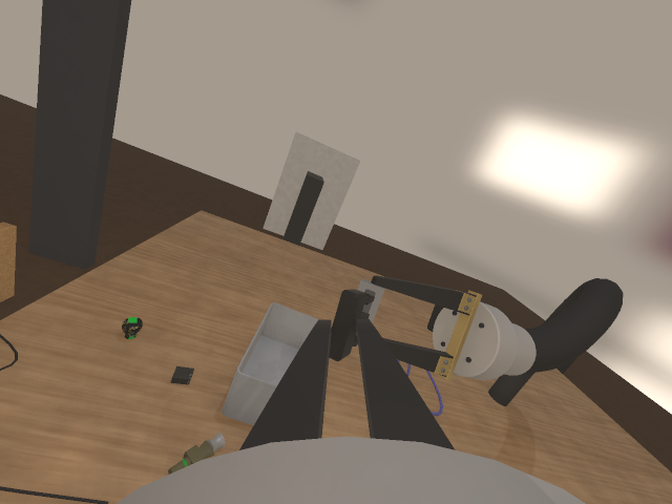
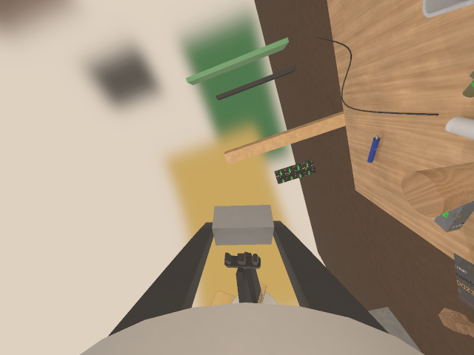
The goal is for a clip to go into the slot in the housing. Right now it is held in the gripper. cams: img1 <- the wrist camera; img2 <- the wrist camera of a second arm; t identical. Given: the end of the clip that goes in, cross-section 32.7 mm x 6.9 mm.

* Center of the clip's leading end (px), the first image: (363, 317)
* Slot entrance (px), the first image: (363, 311)
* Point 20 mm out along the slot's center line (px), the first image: (361, 316)
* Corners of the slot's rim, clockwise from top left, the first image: (365, 288), (376, 292), (360, 334), (350, 330)
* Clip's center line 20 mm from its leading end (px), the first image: (351, 321)
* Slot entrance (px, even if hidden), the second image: (243, 233)
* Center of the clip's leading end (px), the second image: (240, 257)
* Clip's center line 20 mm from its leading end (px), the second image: (242, 260)
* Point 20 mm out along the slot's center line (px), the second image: (244, 246)
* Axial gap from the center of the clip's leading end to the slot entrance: 36 mm
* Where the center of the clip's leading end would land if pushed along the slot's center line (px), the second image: (239, 235)
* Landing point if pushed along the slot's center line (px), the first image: (367, 308)

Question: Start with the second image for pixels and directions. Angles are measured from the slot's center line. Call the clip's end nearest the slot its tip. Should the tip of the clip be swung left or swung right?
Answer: It should be swung right.

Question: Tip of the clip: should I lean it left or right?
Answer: Right.

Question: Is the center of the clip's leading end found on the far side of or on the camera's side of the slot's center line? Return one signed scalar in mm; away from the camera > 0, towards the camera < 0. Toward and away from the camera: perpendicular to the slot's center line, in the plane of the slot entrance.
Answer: -2

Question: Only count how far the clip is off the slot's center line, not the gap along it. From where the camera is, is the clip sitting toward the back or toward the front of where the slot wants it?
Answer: front

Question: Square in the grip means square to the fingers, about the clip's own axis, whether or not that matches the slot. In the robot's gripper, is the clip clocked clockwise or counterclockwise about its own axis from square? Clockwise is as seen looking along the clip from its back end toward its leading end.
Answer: Clockwise

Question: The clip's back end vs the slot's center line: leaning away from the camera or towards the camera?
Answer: Away

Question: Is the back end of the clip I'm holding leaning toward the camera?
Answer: No.

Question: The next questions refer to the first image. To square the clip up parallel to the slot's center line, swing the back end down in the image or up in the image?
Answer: Down
